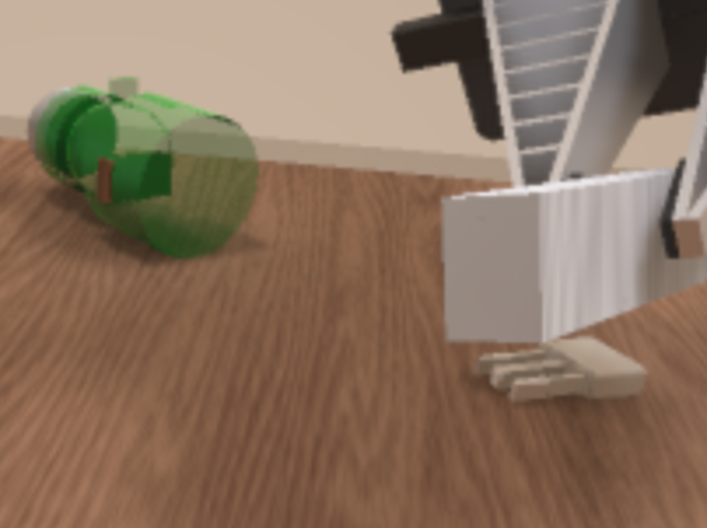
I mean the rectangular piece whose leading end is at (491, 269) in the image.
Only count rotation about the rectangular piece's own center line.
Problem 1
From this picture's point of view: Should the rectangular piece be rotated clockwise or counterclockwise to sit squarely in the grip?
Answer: counterclockwise
